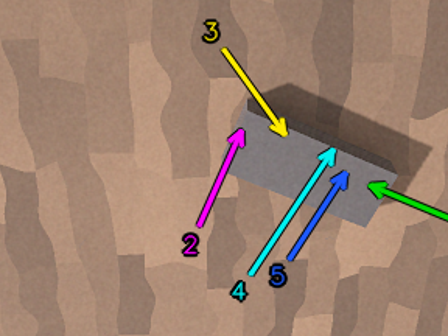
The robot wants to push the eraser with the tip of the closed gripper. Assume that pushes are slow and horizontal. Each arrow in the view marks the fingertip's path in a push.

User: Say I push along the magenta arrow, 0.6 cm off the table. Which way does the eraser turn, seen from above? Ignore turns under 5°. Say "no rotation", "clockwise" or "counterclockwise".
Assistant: clockwise

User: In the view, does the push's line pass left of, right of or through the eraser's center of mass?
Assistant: Left of it

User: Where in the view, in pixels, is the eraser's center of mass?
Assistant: (308, 165)

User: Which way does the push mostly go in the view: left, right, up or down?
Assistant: up

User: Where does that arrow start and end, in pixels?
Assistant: From (199, 225) to (241, 131)
